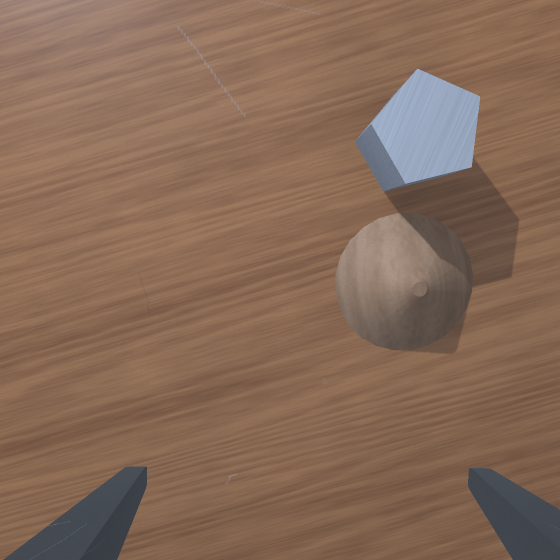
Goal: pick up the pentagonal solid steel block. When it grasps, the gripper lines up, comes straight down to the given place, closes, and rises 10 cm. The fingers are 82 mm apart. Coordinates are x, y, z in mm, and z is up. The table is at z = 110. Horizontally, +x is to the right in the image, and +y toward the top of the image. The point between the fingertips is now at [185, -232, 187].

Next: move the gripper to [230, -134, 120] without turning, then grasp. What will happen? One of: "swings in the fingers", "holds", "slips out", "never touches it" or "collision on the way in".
holds
